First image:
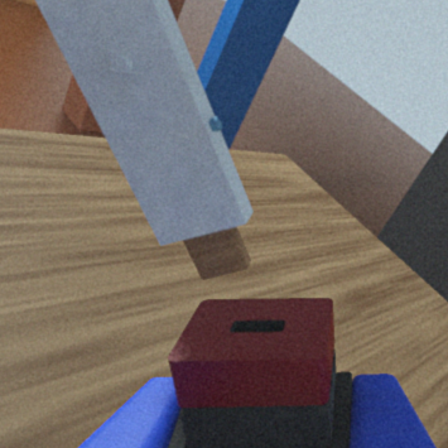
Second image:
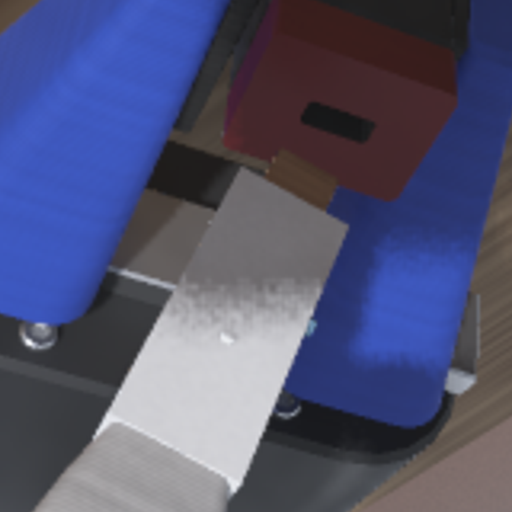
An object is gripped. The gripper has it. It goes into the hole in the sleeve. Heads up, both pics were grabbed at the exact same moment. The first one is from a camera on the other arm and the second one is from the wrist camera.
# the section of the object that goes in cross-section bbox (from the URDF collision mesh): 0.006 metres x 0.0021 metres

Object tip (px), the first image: (227, 270)
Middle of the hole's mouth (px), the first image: (257, 326)
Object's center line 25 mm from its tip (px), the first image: (130, 58)
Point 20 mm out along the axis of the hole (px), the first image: (239, 174)
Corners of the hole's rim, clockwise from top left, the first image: (233, 320), (286, 319), (283, 332), (228, 332)
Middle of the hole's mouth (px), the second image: (337, 122)
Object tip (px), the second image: (305, 170)
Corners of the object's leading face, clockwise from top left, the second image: (280, 146), (340, 179), (330, 194), (271, 162)
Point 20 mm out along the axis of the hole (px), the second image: (333, 277)
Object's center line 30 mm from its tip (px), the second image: (189, 412)
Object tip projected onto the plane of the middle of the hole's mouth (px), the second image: (308, 113)
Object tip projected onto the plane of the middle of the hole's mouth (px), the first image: (235, 326)
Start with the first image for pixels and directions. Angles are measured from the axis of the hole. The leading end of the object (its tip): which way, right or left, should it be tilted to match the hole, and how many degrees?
Left, 15°
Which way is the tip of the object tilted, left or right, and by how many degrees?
Right, 15 degrees
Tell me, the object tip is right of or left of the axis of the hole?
Left
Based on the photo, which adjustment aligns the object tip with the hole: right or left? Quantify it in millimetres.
Right, 2.8 mm
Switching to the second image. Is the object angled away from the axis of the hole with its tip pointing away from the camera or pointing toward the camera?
Away
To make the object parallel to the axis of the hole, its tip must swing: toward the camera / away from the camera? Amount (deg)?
Toward, 4°
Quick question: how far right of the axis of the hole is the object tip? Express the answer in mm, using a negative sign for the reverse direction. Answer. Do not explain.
-2.7
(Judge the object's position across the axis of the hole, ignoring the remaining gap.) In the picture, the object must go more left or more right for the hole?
More right
